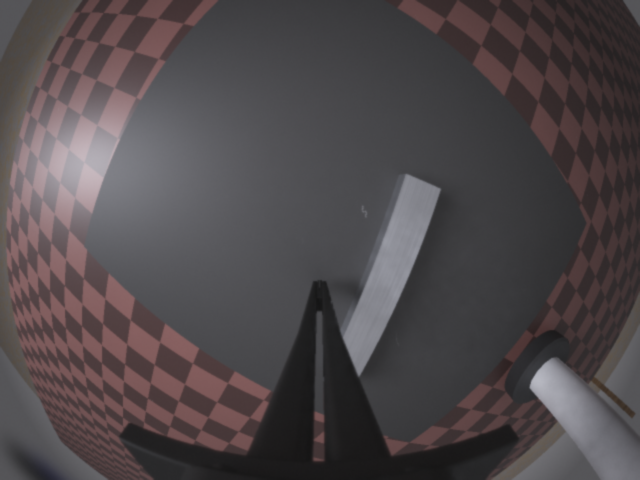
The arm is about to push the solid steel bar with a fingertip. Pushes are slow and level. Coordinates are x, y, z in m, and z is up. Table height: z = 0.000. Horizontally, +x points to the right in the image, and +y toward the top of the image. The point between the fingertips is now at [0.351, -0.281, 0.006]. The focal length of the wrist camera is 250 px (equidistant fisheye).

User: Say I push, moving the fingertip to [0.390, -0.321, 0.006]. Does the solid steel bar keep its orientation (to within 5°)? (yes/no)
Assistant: no

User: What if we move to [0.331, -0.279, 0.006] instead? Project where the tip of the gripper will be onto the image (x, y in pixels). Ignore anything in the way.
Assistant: [286, 283]
